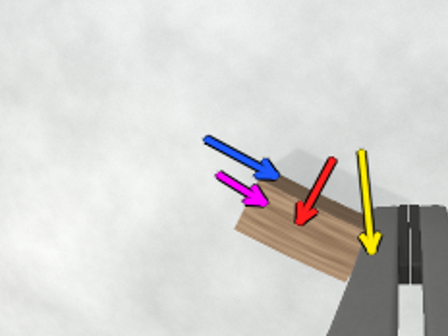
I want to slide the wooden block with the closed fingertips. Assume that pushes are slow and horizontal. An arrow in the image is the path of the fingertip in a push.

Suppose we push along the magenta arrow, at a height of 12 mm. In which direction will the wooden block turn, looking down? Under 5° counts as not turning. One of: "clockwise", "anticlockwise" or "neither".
neither
